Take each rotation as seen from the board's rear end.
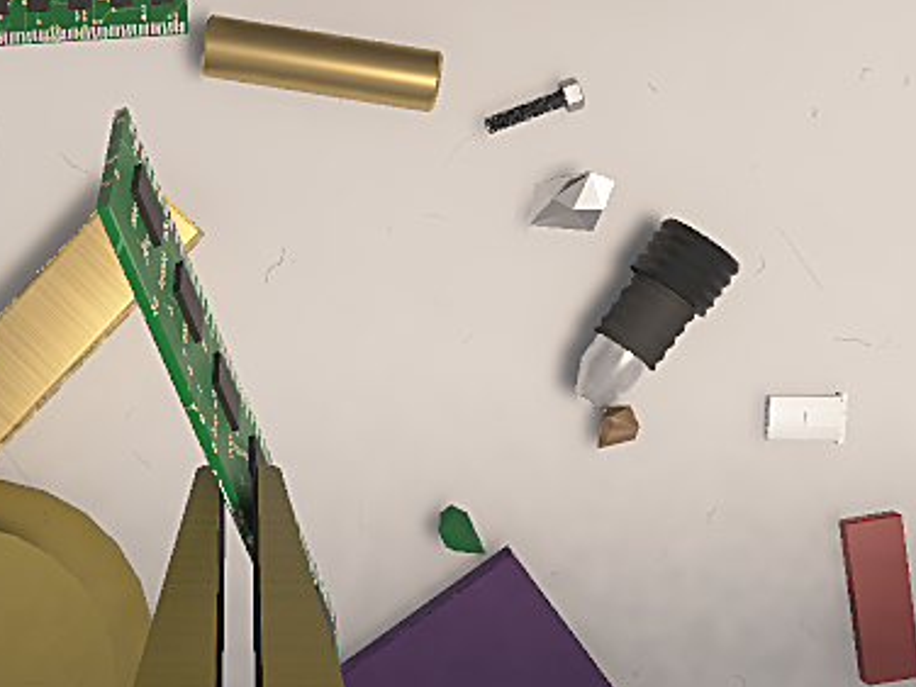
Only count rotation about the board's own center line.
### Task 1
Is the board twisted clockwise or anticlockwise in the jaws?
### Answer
anticlockwise
